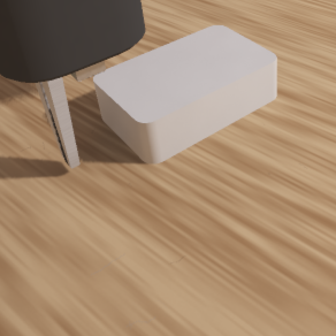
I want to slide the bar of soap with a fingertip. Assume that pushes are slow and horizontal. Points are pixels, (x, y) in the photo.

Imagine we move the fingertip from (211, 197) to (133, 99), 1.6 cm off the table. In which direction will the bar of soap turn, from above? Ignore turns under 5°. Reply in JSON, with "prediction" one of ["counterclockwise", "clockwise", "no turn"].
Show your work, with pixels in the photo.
In the photo, it goes mostly up.
The center of mass is at (188, 86). Projected to the push's height, it's at (188, 80).
The push's line passes left of the center of mass.
Pushing up, left of the center of mass, turns it clockwise.
Answer: {"prediction": "clockwise"}
